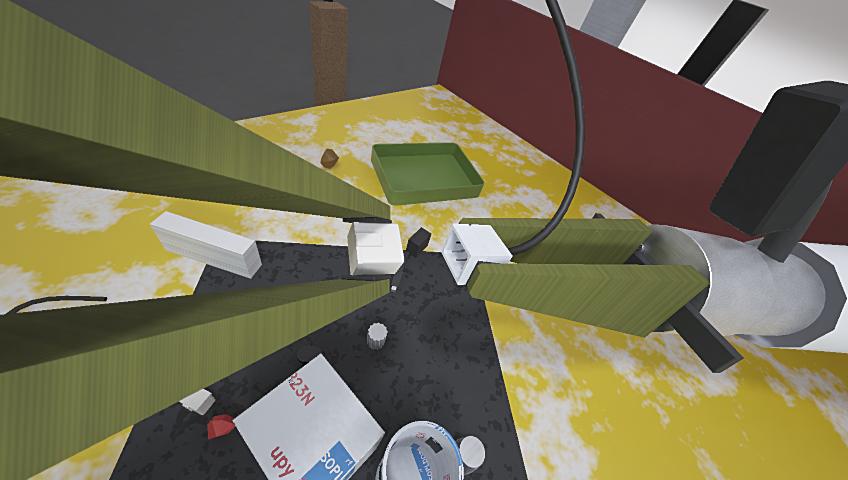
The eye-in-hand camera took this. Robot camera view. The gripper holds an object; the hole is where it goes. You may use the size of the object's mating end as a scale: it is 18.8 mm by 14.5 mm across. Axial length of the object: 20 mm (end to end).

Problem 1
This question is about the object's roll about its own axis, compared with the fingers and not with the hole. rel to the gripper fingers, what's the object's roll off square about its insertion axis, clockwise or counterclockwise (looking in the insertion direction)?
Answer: counterclockwise
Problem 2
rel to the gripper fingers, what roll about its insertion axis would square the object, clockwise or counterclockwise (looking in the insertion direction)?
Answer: clockwise
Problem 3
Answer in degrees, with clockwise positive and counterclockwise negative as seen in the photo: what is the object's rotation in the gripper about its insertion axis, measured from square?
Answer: -26.9°
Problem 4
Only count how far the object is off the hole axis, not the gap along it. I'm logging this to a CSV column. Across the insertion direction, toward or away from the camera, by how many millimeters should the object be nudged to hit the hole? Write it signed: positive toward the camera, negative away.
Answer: 2
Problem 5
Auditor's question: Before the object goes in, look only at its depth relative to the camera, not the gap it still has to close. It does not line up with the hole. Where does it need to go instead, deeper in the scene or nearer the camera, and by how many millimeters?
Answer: Nearer the camera, 2 mm
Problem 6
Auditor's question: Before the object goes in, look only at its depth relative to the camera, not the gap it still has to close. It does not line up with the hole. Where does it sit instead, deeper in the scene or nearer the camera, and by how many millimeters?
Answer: Deeper in the scene, 2 mm
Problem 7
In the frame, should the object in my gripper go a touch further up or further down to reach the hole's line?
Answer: down
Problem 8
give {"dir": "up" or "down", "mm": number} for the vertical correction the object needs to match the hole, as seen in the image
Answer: {"dir": "down", "mm": 2}
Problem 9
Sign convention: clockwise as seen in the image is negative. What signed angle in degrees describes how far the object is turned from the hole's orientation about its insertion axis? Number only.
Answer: -21.2
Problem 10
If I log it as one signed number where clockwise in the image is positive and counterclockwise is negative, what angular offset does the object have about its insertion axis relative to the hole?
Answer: 21.2°
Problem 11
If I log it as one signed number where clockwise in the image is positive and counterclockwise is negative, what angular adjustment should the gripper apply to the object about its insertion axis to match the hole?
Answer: -21.2°
